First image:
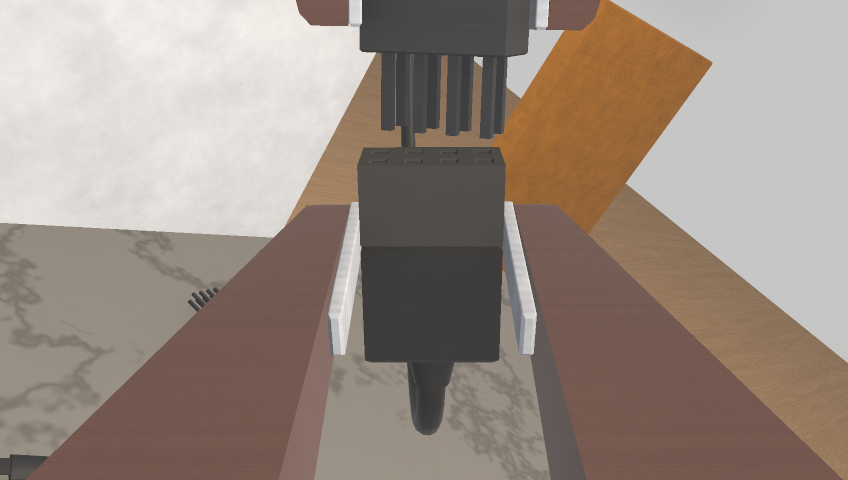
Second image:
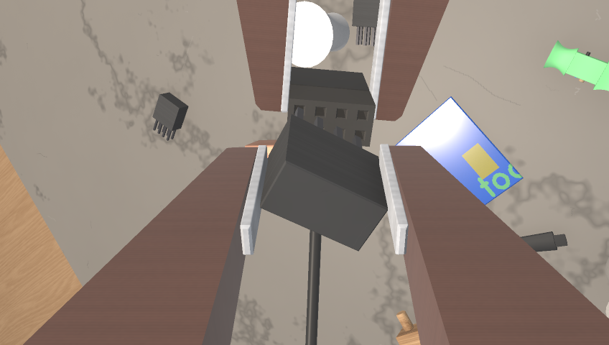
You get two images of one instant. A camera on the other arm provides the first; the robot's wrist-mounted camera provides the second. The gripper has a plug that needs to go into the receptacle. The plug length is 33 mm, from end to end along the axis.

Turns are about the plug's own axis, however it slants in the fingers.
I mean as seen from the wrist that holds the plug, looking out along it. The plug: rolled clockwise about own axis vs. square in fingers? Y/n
yes
